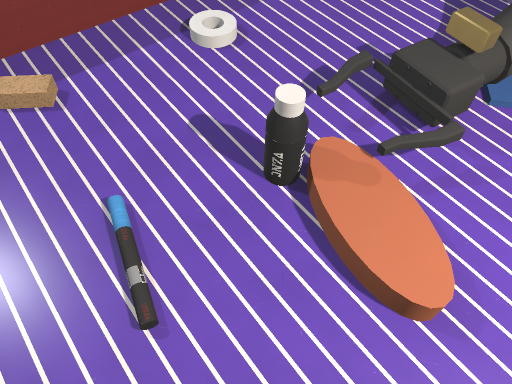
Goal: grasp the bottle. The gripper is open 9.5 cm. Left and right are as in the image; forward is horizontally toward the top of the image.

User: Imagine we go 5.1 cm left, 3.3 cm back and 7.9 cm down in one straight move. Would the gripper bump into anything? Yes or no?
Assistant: Yes
